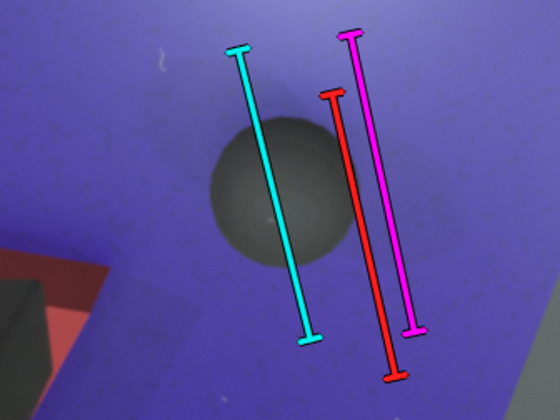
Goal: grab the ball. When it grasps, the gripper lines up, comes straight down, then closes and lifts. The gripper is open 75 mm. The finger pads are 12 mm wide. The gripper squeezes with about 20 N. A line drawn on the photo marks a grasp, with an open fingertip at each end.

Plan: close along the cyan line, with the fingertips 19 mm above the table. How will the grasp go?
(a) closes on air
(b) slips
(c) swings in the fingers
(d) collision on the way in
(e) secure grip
e
